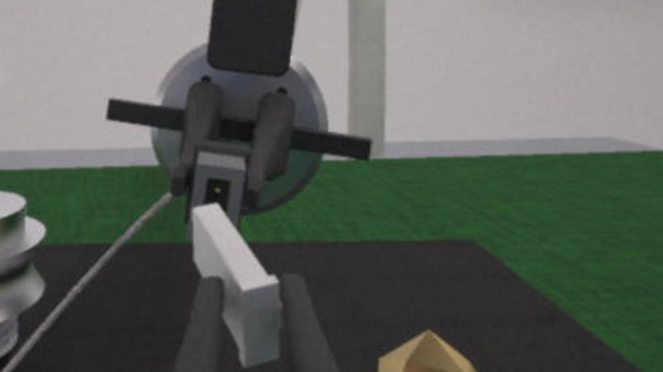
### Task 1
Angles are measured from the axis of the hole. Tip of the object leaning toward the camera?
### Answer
Yes
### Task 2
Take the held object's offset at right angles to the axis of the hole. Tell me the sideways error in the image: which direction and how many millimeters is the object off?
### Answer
Left, 2 mm
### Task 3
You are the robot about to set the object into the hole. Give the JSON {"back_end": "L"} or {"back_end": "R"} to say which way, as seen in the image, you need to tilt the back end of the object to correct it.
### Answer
{"back_end": "L"}
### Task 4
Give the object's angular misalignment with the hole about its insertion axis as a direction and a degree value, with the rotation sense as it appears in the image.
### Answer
anticlockwise 11.2 deg
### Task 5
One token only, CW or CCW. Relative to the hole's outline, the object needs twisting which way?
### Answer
CW
